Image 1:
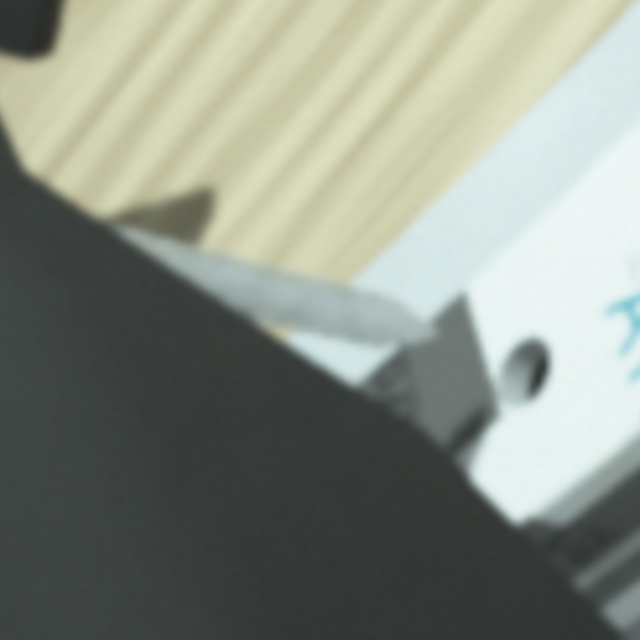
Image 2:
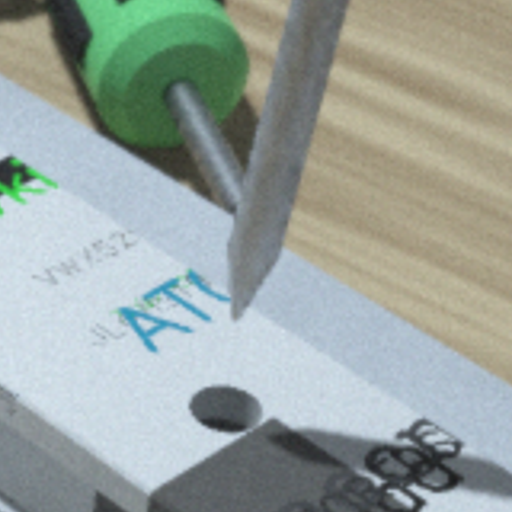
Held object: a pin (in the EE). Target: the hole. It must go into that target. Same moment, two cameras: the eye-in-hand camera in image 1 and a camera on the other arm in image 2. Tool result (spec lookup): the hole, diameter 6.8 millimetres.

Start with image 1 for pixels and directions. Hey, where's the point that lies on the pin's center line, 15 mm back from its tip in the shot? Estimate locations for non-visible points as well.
(316, 306)

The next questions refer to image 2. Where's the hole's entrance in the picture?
(226, 409)

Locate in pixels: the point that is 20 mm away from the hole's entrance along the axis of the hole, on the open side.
(257, 231)

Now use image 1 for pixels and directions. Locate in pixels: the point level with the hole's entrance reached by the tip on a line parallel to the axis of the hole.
(521, 364)

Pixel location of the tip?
(434, 332)

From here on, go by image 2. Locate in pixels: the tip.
(234, 320)

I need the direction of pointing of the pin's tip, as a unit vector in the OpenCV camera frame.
[-0.14, 0.84, 0.52]

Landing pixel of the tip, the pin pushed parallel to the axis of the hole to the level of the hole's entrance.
(218, 413)

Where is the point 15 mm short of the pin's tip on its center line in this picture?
(276, 165)

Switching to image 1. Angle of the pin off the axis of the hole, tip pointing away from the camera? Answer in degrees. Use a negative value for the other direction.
11

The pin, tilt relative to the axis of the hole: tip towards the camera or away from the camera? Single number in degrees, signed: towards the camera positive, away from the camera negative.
-11

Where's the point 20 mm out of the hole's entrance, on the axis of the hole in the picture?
(355, 311)

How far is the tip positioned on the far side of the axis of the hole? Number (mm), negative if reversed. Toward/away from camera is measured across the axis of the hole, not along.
0.7

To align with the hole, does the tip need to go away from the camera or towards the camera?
towards

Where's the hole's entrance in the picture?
(524, 372)

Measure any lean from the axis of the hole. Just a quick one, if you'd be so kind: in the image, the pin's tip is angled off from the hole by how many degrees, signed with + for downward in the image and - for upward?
-5°

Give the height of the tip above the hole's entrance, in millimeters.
10.7

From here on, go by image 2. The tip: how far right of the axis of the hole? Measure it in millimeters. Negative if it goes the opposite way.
-0.6

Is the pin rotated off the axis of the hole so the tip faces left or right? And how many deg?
5° left
